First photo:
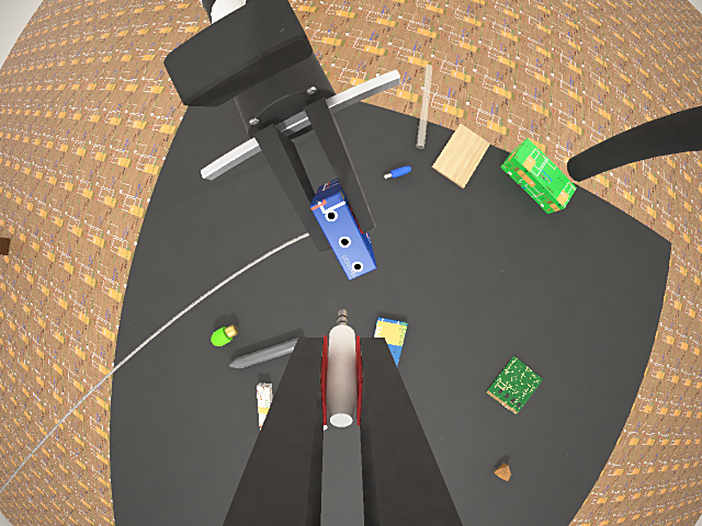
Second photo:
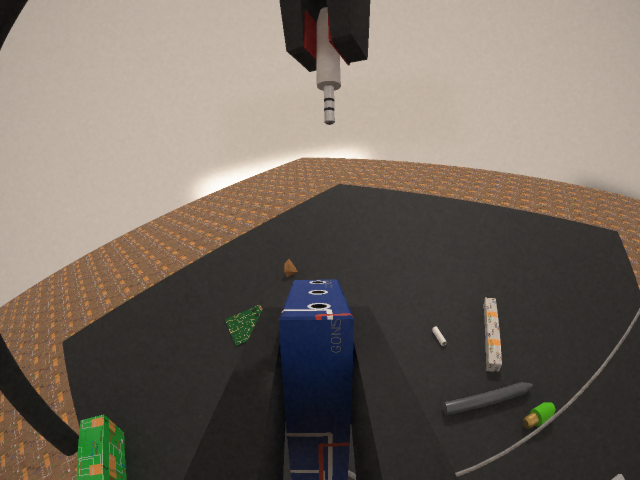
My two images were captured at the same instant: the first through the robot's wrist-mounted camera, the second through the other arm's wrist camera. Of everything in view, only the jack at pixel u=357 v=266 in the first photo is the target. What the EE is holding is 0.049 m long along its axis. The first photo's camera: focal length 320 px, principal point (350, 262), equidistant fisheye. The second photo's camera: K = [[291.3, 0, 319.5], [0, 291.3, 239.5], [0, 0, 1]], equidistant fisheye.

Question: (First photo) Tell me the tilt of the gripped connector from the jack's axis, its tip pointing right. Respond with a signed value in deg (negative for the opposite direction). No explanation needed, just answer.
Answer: 0
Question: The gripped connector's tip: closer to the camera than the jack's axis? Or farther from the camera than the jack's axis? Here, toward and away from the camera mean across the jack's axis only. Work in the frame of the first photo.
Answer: closer
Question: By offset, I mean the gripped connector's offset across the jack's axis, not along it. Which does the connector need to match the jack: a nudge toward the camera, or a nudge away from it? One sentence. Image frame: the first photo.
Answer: It needs a nudge away from the camera.
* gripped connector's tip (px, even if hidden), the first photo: (342, 312)
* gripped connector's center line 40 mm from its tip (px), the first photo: (341, 393)
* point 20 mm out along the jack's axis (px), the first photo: (359, 284)
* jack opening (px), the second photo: (317, 282)
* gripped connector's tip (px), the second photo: (329, 123)
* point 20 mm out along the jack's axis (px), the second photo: (316, 224)
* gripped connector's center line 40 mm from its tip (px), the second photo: (327, 28)
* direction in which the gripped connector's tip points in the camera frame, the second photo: [0.01, 1.00, 0.05]
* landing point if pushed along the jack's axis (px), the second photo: (331, 286)
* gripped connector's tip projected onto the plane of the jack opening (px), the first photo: (343, 257)
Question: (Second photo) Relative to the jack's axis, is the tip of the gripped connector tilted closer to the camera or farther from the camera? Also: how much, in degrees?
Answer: 0°
